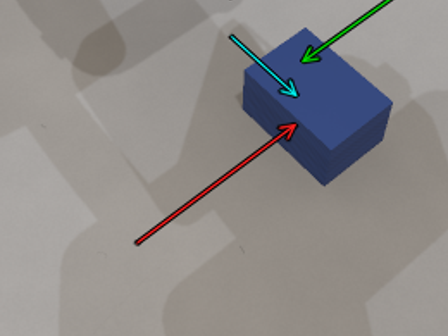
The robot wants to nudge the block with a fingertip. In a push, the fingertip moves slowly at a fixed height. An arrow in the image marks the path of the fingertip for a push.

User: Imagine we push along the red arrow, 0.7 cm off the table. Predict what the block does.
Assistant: It slides along with almost no turn.
